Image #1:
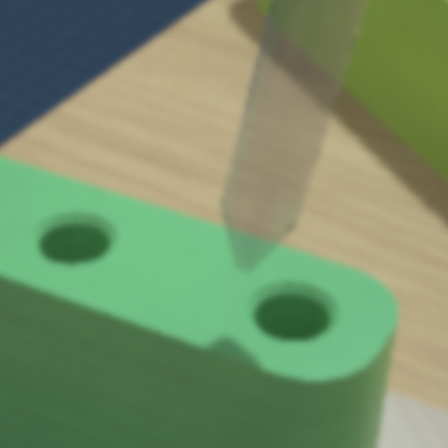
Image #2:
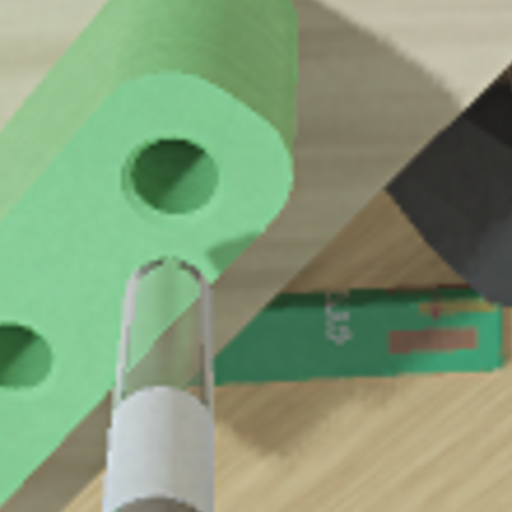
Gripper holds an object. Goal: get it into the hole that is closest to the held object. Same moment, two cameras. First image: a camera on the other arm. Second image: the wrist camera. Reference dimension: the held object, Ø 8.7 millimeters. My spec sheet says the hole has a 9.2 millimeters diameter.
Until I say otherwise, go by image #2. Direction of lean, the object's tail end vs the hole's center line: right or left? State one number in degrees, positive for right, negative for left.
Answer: 2
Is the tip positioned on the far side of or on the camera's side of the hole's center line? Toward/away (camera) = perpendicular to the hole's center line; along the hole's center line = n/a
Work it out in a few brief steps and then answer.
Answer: Image #2: tip at [169, 268], hole at [174, 181]
Image #1: tip at [244, 265], hole at [292, 310]
Let g be the gap along the axis, d the offset away from image #2's camera, and s the offset to the right in image #2
s ≈ 0.9 mm
In image #2 it looks 9.0 mm out along the axis: 0.49 g + 0.87 d = 9.0
In image #1 it looks 4.7 mm out along the axis: 0.78 g - 0.09 d - 0.62 s = 4.7
Solving: g = 7.5 mm, d = 6.1 mm
=> Far side
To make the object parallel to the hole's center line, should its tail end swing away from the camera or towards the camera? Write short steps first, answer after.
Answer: If it were straight, the object would be seen about 32° from end-on
It's seen about 22° from end-on
Its tail end leans 32 - 22 = 10° towards the camera, so its tip points away from the camera
=> Away
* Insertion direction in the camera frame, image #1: [-0.01, 0.75, 0.67]
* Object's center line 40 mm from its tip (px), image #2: [161, 452]
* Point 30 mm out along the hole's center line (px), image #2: [148, 342]
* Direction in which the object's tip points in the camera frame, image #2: [0.00, -0.53, 0.85]
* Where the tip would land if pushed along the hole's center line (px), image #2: [175, 231]
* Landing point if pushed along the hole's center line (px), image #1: [241, 316]
